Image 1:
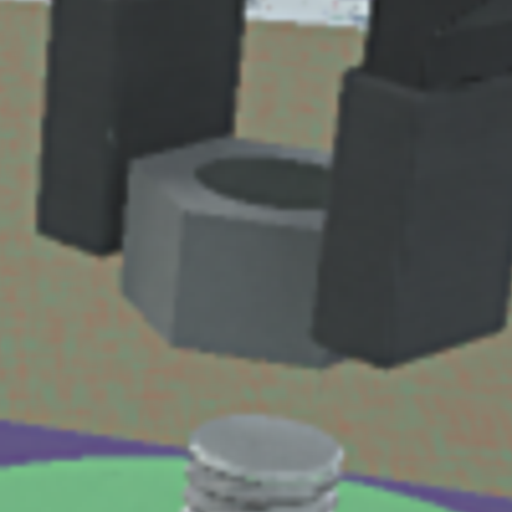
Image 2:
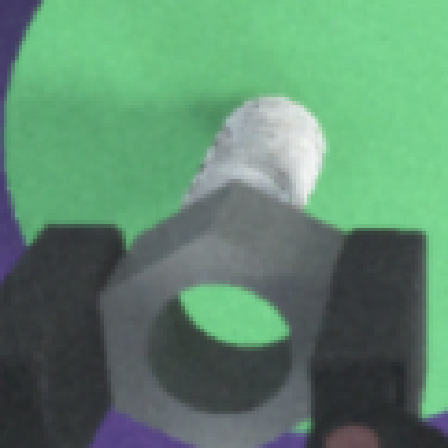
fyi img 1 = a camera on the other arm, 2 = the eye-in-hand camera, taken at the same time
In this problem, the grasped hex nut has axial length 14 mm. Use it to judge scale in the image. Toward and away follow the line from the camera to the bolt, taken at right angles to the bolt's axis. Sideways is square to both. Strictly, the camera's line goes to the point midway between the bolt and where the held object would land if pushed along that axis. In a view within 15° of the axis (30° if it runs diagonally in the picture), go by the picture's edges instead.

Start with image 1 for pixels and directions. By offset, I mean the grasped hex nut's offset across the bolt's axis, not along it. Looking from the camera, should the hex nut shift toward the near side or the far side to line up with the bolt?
Near side
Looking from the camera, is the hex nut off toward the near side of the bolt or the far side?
Far side
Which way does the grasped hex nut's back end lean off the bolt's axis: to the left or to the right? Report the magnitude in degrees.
0°
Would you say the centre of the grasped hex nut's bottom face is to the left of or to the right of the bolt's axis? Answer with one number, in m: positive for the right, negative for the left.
-0.001
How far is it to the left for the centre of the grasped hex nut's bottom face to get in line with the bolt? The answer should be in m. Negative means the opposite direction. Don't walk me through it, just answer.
-0.001
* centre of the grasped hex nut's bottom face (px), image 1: (265, 316)
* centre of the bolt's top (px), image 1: (266, 442)
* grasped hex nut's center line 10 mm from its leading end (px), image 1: (276, 218)
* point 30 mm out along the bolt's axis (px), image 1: (300, 147)
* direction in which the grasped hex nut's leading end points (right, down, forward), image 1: [-0.10, 0.86, 0.49]
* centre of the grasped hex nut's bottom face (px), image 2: (246, 286)
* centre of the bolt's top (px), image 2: (236, 222)
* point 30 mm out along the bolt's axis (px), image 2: (173, 358)
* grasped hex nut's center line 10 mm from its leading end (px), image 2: (227, 332)
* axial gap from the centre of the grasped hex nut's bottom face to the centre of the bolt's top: 0.012 m
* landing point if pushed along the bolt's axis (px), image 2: (265, 239)
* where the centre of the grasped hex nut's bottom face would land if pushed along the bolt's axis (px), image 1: (253, 425)
